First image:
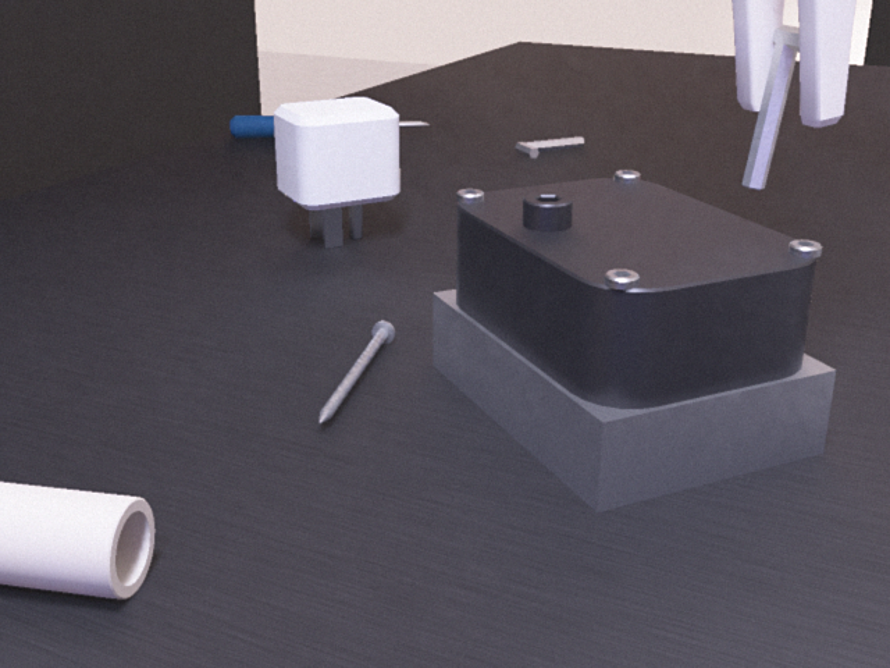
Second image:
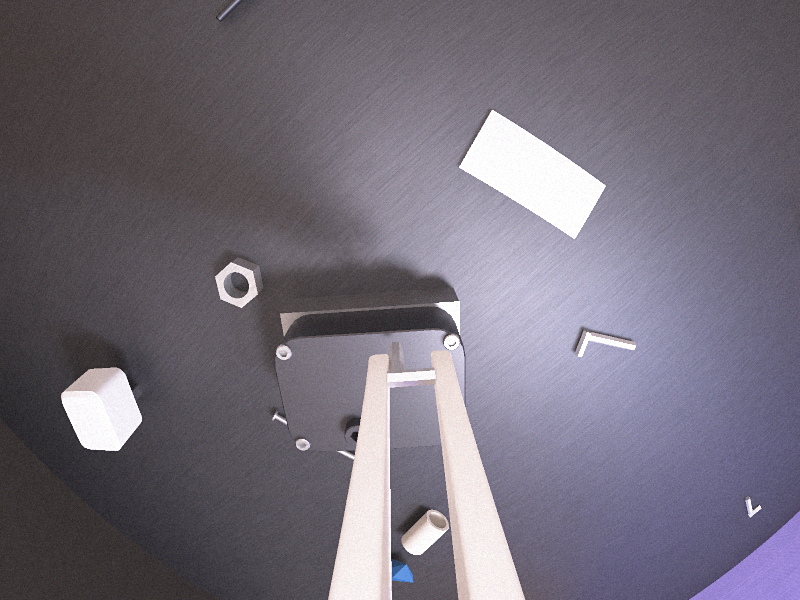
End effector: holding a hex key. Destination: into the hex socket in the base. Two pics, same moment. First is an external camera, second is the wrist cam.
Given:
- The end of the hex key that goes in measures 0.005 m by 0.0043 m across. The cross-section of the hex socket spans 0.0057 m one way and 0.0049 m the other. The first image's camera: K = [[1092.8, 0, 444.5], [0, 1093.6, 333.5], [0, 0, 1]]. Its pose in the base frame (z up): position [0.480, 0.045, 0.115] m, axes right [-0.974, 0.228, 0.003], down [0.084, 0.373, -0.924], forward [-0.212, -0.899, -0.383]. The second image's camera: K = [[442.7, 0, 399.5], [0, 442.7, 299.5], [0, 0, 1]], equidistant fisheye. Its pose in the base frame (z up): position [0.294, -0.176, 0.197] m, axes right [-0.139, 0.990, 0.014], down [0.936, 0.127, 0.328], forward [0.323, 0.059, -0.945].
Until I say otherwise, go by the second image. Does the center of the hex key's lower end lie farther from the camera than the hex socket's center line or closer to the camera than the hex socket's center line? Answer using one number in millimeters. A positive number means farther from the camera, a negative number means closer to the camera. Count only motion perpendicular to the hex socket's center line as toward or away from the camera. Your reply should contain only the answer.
-43
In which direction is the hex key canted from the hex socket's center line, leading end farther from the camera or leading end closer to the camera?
Farther
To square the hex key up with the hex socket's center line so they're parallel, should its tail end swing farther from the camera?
Yes
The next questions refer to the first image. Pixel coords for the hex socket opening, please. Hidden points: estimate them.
(548, 198)
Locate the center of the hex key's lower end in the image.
(752, 187)
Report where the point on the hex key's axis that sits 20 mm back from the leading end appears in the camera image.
(775, 95)
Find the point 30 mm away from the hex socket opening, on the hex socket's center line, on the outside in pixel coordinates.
(553, 58)
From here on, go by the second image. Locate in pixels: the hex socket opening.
(357, 437)
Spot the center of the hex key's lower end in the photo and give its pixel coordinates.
(396, 347)
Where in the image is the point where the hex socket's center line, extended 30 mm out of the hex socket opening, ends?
(352, 486)
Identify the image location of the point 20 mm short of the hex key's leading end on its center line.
(396, 365)
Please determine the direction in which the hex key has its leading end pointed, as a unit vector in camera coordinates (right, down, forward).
[-0.01, -0.18, 0.98]
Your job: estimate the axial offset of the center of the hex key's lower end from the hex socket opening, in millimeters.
2
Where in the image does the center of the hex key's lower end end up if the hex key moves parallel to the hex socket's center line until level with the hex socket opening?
(395, 344)
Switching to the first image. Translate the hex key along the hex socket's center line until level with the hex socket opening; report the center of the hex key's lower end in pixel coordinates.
(751, 198)
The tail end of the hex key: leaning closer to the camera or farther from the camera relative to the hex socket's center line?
Farther
